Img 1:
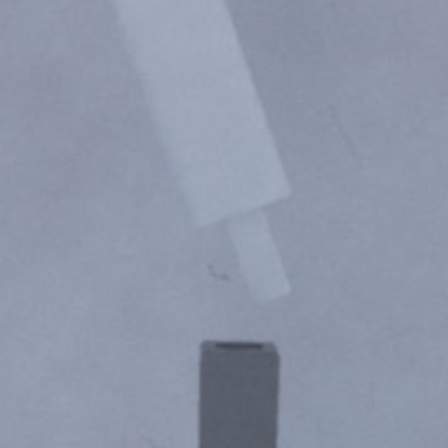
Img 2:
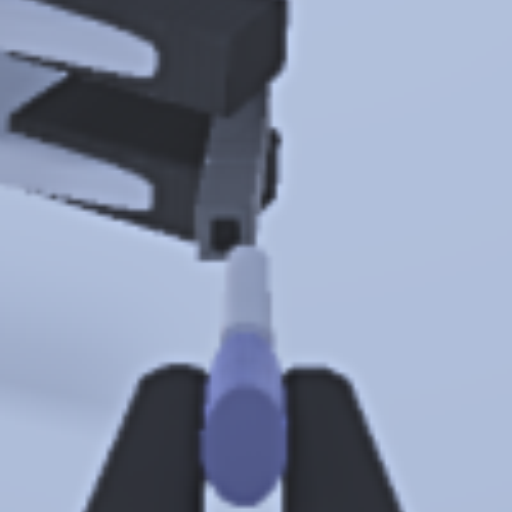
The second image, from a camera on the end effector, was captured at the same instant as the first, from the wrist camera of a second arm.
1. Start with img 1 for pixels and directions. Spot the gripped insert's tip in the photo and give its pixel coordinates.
(271, 298)
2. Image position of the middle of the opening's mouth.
(239, 346)
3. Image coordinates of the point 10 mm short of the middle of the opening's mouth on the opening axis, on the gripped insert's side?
(242, 237)
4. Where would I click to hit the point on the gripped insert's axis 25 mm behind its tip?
(179, 37)
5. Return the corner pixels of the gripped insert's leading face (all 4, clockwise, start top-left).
(252, 303), (290, 289), (291, 292), (252, 306)
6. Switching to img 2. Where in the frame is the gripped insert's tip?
(246, 280)
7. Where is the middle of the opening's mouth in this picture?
(224, 234)
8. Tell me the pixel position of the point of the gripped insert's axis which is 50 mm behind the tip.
(245, 396)
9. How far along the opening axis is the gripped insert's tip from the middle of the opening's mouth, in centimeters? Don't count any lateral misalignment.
0.42 cm
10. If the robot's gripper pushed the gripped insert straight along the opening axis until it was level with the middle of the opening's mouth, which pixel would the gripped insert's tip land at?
(249, 260)
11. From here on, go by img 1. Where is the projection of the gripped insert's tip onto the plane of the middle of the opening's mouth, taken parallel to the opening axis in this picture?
(270, 341)
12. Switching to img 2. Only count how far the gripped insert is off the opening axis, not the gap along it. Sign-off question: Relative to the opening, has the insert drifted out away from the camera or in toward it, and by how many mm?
Out away from the camera, 2.7 mm
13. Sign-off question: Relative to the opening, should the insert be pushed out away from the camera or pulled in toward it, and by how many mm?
In toward the camera, 2.7 mm
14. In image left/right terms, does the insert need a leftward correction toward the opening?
Yes
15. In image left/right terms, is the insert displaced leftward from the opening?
No
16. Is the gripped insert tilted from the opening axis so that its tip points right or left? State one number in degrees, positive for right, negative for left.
-1
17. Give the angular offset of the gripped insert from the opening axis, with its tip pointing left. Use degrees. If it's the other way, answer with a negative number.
1
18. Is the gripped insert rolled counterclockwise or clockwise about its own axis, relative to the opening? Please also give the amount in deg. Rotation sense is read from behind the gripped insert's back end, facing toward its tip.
Can't tell exactly from this view: probably between 24° clockwise and 8° counterclockwise. A closer look or another angle would help.
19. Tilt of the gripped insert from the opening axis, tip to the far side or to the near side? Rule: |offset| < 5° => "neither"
far side
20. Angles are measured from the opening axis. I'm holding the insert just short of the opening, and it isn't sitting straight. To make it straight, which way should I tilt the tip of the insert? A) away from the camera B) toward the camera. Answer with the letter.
B
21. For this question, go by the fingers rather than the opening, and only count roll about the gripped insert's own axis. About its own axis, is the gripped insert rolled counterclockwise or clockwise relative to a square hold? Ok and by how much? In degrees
Can't tell exactly from this view: probably between 19° clockwise and 14° counterclockwise. A closer look or another angle would help.
